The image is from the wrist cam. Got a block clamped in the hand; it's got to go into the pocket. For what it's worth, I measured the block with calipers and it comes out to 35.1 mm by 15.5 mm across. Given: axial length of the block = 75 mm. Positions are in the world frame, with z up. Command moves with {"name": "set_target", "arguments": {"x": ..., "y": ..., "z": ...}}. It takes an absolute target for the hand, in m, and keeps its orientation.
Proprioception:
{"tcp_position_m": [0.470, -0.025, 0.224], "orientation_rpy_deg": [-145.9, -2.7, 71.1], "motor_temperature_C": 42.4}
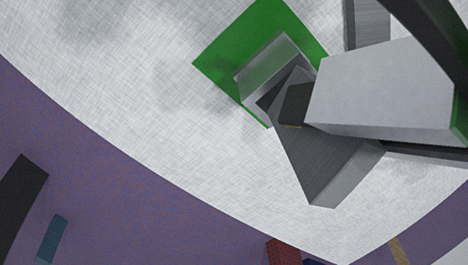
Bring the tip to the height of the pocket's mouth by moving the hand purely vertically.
{"name": "set_target", "arguments": {"x": 0.470, "y": -0.025, "z": 0.220}}
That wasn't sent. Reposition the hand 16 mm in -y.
{"name": "set_target", "arguments": {"x": 0.470, "y": -0.041, "z": 0.224}}
